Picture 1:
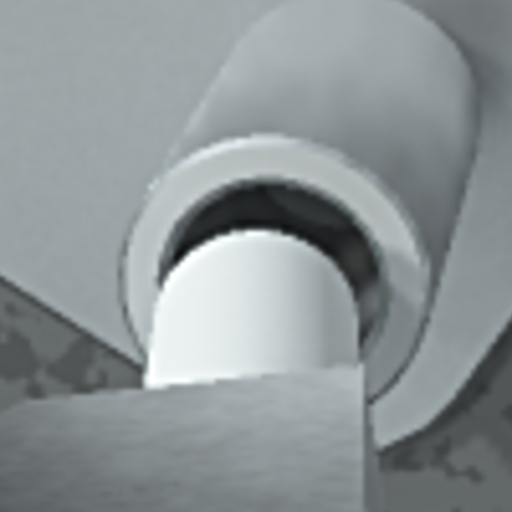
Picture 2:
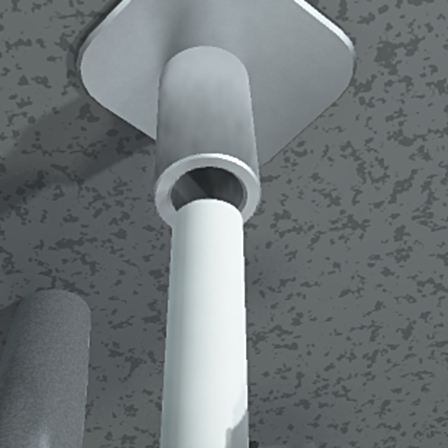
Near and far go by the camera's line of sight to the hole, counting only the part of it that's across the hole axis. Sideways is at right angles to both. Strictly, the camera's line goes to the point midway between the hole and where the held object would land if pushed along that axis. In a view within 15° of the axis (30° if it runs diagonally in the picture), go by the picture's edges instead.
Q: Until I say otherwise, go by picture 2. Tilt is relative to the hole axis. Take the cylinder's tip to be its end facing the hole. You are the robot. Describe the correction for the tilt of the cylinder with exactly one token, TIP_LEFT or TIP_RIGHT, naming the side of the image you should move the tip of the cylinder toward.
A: TIP_LEFT

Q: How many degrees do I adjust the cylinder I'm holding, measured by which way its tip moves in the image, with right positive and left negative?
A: -2°

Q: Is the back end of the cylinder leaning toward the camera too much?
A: No

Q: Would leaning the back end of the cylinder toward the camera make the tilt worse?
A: No
